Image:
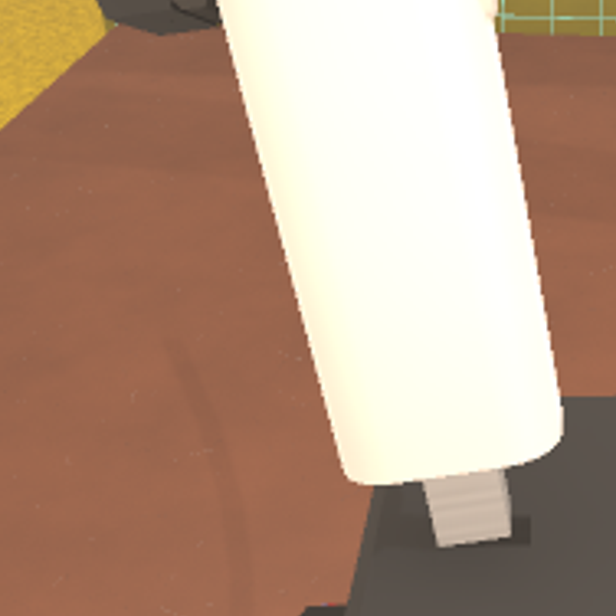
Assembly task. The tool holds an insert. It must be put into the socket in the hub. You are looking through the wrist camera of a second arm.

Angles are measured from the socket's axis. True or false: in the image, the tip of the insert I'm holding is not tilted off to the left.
True

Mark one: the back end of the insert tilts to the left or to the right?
left

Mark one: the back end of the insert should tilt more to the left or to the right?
right

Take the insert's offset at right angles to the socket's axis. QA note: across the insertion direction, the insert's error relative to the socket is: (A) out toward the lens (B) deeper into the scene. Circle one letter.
A

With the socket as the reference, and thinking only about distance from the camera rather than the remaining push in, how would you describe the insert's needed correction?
Further from the camera

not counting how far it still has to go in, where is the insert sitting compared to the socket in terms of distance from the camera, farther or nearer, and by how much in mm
nearer, 0.7 mm

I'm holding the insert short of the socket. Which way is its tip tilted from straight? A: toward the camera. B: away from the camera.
A

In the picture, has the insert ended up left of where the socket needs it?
Yes
